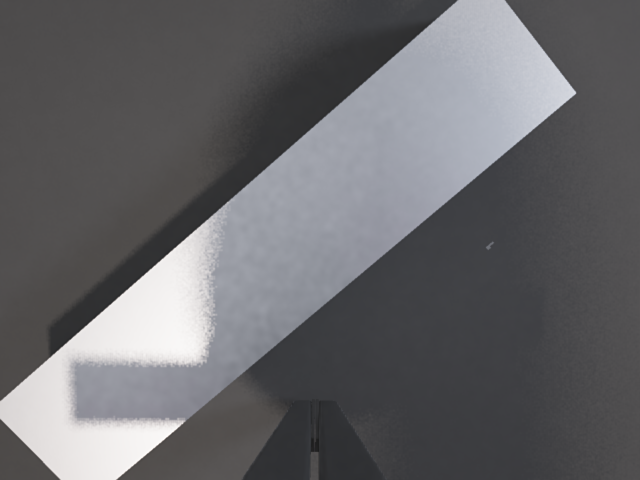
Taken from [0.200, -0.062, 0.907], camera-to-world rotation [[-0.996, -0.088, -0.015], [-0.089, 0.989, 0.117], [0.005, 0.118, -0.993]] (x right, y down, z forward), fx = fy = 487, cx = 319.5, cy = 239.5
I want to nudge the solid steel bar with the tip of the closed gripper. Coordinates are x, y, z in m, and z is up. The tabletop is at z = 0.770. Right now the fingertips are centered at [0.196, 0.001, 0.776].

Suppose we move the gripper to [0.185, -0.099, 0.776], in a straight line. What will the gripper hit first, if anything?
The solid steel bar
